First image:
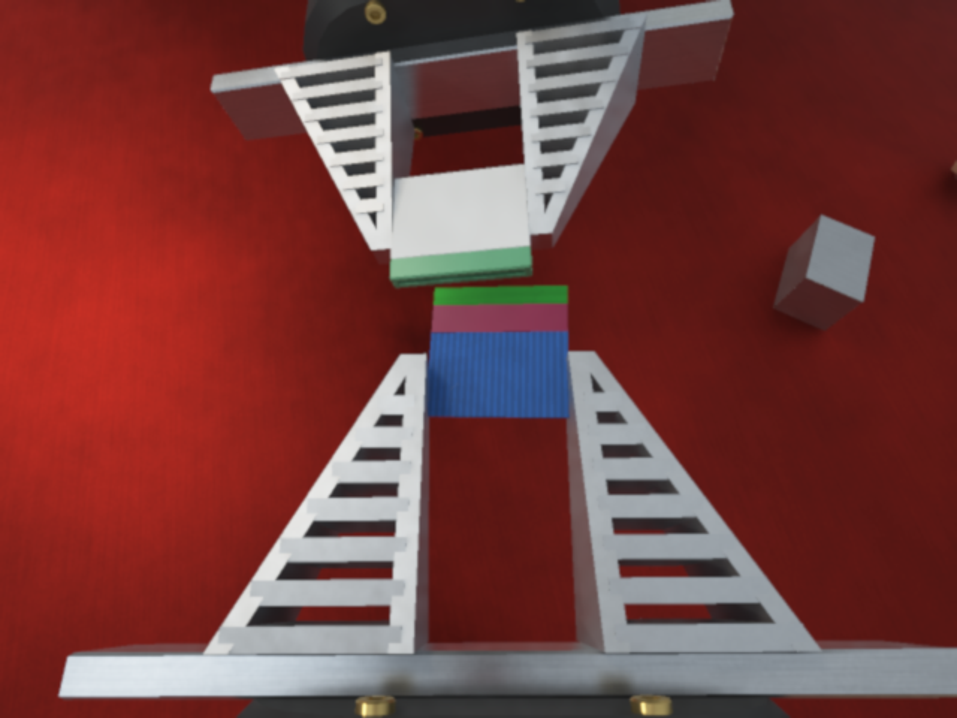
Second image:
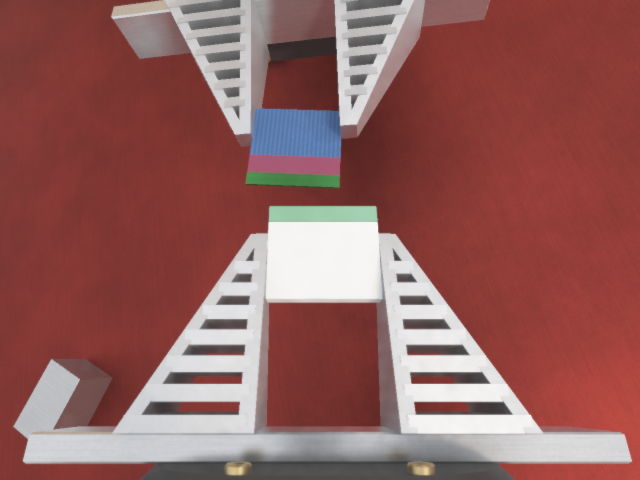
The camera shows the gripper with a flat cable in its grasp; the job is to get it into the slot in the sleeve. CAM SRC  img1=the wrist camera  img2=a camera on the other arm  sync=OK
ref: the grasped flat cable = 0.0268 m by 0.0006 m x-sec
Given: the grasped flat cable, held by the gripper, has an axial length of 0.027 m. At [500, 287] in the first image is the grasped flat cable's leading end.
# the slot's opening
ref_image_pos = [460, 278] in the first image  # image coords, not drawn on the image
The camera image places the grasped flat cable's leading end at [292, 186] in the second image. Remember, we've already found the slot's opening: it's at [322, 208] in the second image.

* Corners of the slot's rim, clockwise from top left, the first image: [399, 282], [523, 271], [524, 273], [400, 284]
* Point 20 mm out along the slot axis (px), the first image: [461, 364]
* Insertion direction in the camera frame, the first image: [-0.01, -0.92, 0.39]
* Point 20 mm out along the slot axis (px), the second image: [321, 150]
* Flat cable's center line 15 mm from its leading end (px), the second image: [296, 142]
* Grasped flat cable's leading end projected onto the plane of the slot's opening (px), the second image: [291, 202]
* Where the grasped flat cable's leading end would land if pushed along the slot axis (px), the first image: [499, 265]

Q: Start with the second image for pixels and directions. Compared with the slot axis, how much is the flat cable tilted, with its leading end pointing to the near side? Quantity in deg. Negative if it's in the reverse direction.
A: 0.2

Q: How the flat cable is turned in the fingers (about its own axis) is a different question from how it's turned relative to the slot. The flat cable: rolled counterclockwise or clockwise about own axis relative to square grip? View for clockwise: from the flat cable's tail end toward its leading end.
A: Counterclockwise

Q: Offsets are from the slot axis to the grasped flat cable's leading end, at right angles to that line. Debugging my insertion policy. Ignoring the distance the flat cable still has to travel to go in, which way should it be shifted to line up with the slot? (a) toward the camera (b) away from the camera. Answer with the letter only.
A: b

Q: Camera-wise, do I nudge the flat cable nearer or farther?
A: farther

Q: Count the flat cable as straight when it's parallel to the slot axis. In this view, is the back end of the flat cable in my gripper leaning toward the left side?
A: No

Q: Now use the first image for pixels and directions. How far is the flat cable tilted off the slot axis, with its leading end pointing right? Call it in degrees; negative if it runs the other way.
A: 3.3

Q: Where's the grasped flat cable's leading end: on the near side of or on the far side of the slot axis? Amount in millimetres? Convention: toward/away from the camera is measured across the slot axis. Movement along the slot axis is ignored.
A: Near side, 5 mm

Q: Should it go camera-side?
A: No.
